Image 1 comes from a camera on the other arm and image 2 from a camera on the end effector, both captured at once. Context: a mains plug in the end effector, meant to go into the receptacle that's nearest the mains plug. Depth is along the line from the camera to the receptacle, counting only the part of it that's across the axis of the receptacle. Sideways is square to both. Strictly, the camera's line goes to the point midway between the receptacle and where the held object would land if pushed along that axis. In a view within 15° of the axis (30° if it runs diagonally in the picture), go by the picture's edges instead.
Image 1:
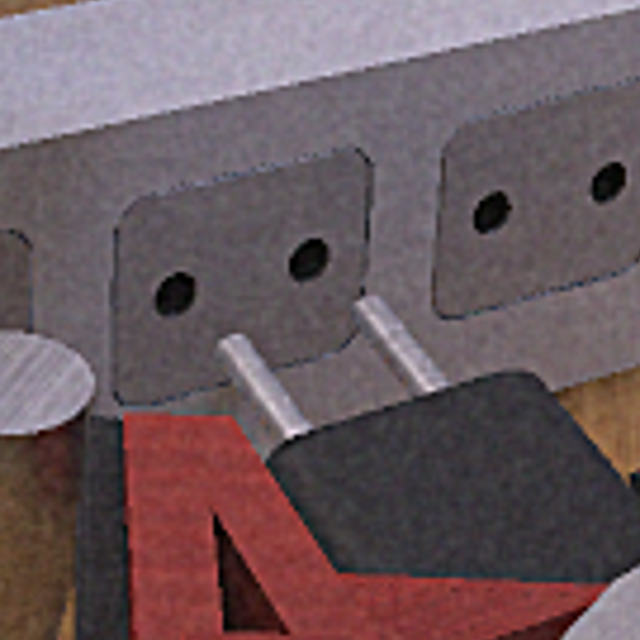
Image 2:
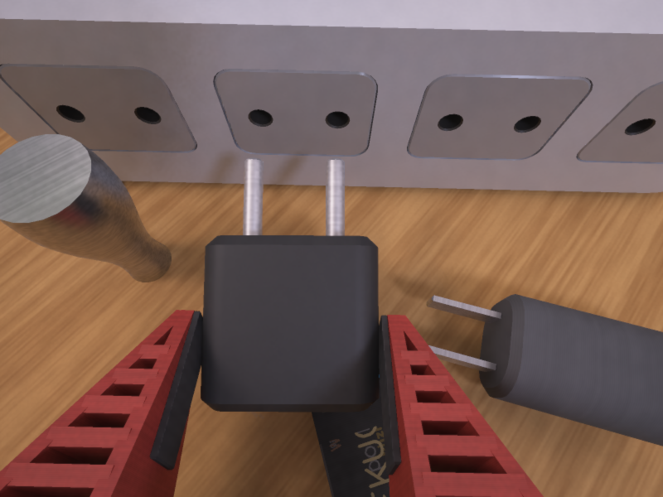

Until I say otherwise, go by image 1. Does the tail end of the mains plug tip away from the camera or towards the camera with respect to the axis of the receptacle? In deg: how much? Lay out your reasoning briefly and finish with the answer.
If it were straight, the mains plug would be seen about 45° from end-on
It's seen about 59° from end-on
Its tail end leans 59 - 45 = 14° away from the camera, so its leading end points towards the camera
Answer: 14° away
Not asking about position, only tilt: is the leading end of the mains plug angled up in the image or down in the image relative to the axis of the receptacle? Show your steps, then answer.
Leading end at (297,324)
30 mm back along its center line: (444,520)
If it were straight, that would be at (454,457)
The difference has a component of 55.2 px down in the image
At about 9.41 px/mm, that's 55.2 / 9.41 = 5.9 mm
Its tail end leans asin(5.9 / 30) = 11° that way, so its leading end points up in the image
Answer: up
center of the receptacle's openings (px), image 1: (243,278)
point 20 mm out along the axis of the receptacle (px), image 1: (337,356)
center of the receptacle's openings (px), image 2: (299,119)
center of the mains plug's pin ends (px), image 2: (294,160)
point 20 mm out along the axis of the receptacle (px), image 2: (294,189)
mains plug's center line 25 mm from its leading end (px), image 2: (293,267)
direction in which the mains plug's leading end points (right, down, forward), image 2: [0.00, -1.00, 0.08]
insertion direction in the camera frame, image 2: [0.02, -0.93, 0.38]
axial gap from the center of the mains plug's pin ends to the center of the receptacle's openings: 12.3 mm
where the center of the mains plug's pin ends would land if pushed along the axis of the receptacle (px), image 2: (297,118)
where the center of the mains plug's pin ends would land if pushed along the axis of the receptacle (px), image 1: (241,277)
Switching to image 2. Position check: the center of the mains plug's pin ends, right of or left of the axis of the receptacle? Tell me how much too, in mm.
0.4 mm left
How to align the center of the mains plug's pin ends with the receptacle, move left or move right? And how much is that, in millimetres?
0.4 mm right
